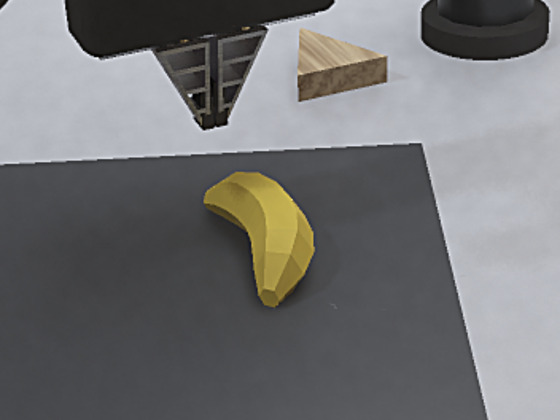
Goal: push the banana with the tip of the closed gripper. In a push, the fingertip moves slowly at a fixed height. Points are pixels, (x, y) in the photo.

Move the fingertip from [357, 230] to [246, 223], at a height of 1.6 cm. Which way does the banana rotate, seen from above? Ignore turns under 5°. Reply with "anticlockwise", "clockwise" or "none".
clockwise
